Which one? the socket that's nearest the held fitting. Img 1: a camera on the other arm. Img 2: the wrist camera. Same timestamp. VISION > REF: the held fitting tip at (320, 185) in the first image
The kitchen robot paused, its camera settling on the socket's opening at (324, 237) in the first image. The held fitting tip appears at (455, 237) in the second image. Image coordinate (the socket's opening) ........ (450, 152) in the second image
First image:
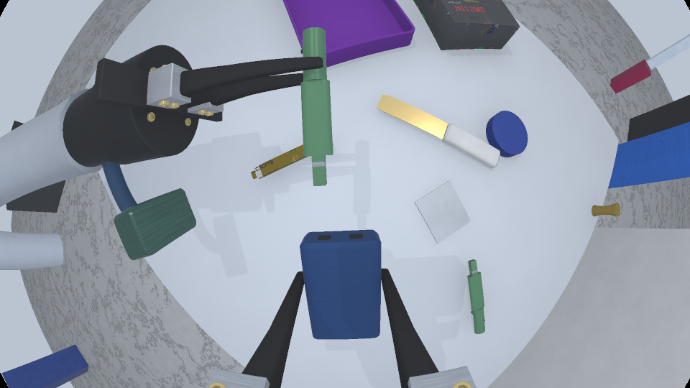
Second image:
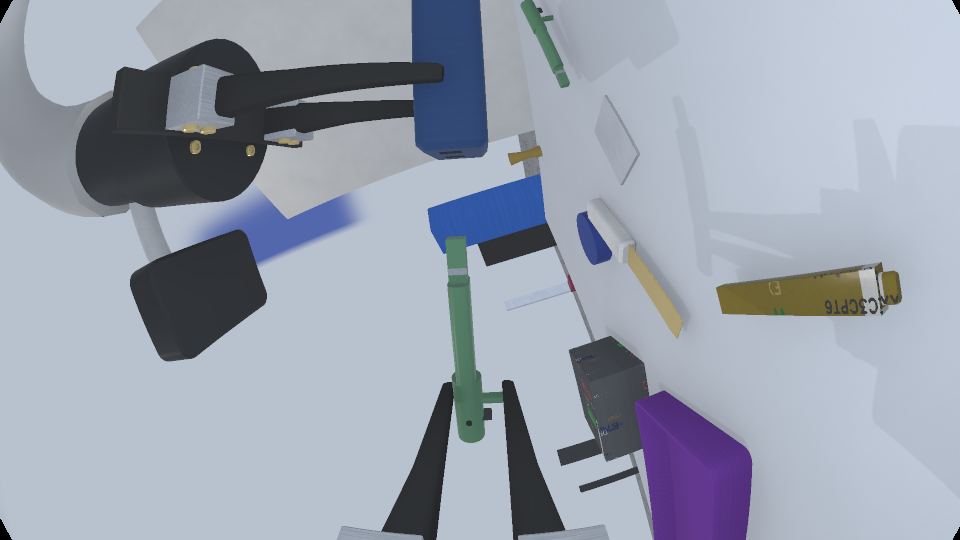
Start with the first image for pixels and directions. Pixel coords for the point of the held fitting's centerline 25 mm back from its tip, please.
(317, 129)
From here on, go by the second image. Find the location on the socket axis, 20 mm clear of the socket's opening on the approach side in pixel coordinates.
(454, 220)
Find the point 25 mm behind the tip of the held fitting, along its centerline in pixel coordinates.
(461, 316)
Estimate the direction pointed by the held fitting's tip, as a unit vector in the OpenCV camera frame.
[-0.05, -0.97, -0.25]
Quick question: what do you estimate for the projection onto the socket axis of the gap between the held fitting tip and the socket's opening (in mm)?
25.1
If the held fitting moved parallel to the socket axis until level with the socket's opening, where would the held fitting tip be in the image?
(450, 152)
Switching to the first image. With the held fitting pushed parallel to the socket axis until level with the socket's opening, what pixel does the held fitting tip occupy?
(324, 237)
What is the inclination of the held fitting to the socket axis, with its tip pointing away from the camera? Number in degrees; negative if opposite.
0
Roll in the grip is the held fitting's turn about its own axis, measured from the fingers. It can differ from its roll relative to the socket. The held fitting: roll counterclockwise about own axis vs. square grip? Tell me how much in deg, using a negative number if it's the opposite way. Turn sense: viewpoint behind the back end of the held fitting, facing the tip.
0
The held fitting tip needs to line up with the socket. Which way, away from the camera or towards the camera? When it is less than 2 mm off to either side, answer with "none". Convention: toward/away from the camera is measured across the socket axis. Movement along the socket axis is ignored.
none
